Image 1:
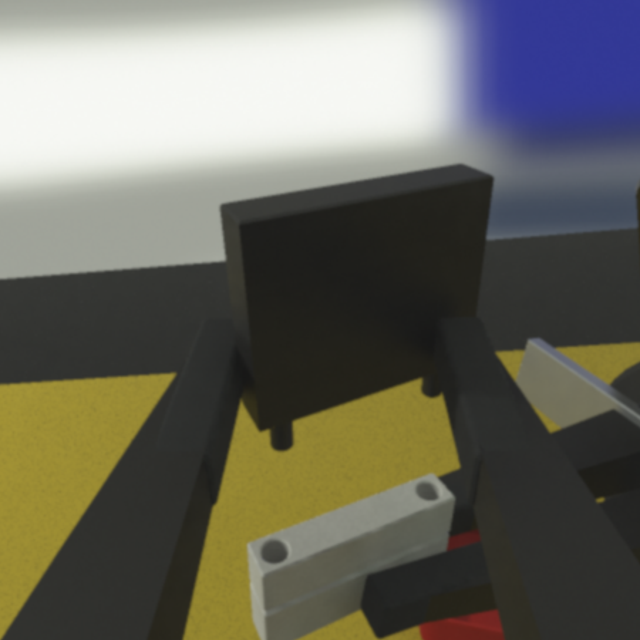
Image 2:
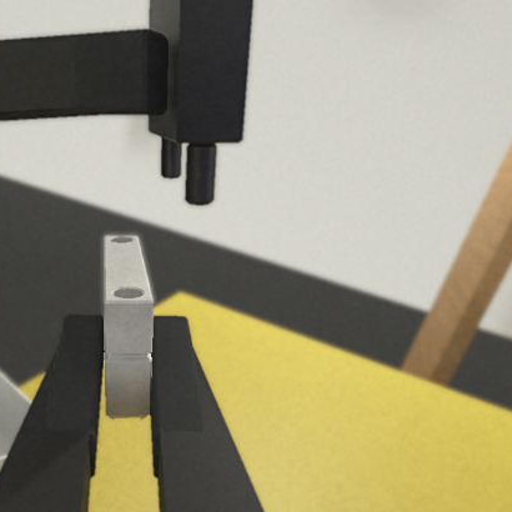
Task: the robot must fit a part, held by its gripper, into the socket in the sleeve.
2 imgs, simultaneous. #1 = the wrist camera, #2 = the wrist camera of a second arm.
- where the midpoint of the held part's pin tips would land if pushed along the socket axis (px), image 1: [358, 475]
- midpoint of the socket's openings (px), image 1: [356, 518]

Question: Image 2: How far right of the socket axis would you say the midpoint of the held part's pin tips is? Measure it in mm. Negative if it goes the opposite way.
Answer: +10.6

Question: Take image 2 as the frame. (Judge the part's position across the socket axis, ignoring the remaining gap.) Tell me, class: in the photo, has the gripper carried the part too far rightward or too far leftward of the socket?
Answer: It has carried it too far rightward.
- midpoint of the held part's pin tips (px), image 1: [361, 418]
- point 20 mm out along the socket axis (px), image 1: [360, 438]
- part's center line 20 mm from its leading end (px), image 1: [362, 332]
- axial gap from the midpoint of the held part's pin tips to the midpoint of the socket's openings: 15.3 mm
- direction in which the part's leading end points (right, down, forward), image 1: [0.01, 0.86, 0.51]

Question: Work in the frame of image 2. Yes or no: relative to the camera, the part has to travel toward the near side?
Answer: No

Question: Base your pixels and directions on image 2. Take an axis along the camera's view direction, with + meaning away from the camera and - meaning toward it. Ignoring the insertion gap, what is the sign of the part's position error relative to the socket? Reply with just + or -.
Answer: -

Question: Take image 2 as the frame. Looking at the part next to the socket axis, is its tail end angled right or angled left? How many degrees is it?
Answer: 1 deg left
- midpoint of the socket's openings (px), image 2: [124, 261]

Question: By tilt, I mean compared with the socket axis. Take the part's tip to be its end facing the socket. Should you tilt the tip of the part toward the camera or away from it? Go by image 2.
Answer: away

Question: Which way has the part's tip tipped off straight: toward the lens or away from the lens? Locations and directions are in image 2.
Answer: Toward the lens, by 2°.
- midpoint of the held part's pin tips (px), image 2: [182, 188]
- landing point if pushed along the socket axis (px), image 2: [178, 271]

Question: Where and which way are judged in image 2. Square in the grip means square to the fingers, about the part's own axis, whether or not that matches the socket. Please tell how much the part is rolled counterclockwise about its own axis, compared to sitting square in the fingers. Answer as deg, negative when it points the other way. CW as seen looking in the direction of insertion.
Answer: +28
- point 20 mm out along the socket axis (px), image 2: [124, 156]
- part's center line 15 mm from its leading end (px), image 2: [185, 95]

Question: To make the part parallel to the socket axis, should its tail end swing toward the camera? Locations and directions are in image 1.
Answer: no
